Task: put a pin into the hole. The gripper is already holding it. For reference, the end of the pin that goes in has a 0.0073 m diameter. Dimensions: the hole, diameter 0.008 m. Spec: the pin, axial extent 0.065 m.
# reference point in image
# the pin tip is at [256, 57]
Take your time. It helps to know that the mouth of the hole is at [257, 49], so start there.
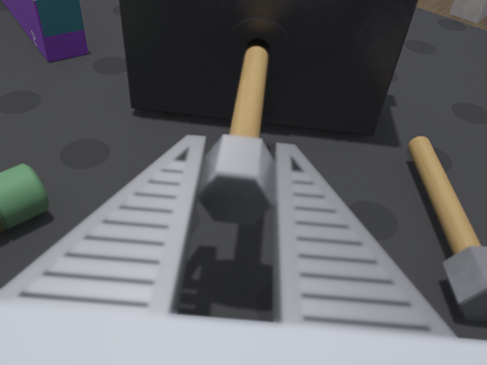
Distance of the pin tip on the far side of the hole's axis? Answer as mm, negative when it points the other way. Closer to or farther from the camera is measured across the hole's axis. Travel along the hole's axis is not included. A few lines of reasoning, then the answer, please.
Tip at [256, 57], hole at [257, 49]
Gap along the axis ≈ 7.3 mm
Pushed straight in, it lands at [258, 47]
Its miss has a component of 2.4 px towards the camera
Scale that way ≈ 2.86 px/mm
Offset = 2.4 / 2.86 = 0.8 mm
Answer: -0.8

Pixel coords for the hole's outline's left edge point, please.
[246, 47]

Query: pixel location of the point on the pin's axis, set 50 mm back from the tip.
[241, 156]

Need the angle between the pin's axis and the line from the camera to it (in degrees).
27 deg

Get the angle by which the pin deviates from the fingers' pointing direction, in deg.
3 deg

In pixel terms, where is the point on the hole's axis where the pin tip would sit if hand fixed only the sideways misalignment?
[256, 59]
